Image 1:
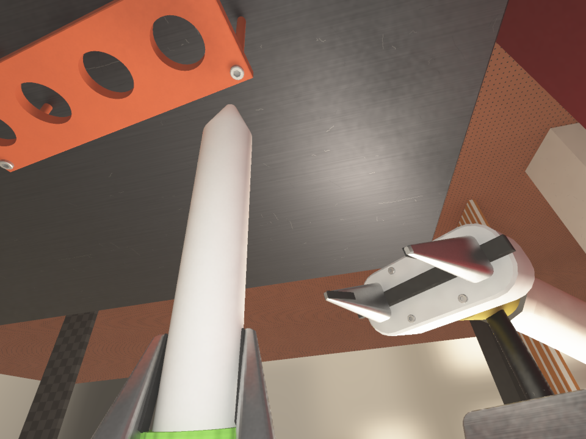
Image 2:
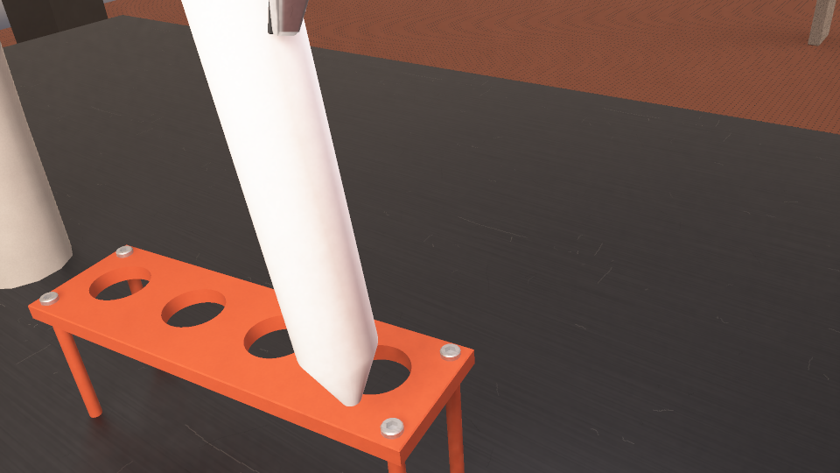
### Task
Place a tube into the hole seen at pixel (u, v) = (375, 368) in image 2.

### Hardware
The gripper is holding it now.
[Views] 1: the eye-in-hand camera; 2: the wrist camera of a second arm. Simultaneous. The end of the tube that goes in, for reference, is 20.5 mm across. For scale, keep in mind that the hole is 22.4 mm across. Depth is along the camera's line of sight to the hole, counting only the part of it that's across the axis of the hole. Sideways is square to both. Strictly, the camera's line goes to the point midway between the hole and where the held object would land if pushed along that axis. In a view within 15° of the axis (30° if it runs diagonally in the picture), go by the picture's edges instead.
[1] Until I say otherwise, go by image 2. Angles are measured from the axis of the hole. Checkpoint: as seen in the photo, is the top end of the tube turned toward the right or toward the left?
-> left
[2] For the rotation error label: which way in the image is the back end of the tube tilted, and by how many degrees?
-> Left, 5°
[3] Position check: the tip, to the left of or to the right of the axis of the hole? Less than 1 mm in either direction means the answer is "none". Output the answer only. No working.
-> left
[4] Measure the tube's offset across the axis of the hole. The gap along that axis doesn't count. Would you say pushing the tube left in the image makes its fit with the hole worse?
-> Yes
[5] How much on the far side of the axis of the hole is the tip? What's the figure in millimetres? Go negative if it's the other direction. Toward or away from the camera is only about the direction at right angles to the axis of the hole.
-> -28.1
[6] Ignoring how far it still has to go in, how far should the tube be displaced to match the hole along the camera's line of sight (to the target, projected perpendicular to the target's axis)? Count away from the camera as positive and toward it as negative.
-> +28.1 mm
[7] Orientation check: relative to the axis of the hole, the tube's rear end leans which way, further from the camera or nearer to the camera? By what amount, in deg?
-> 1 degree nearer
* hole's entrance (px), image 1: [178, 44]
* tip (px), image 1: [230, 108]
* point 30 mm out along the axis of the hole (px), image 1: [164, 82]
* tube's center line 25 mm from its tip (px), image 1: [226, 148]
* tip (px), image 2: [351, 399]
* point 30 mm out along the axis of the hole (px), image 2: [364, 288]
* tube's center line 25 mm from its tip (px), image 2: [331, 325]
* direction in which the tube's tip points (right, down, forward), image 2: [0.14, 0.83, 0.54]
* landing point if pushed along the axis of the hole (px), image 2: [358, 441]
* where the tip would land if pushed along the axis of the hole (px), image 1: [232, 90]
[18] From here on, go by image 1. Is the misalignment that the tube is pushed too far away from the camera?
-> Yes
